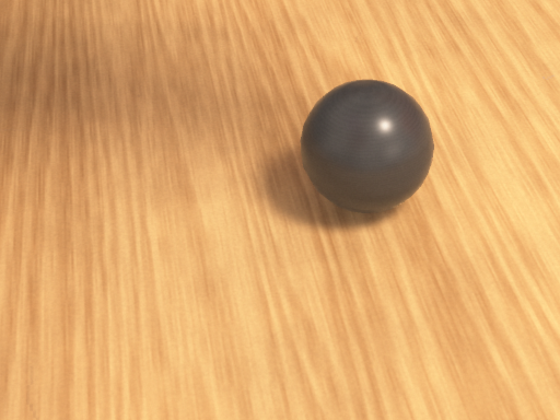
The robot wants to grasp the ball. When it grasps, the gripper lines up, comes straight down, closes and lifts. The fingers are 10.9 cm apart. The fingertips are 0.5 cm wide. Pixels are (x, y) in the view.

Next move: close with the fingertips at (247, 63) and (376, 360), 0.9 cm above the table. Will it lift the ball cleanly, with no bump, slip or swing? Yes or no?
No
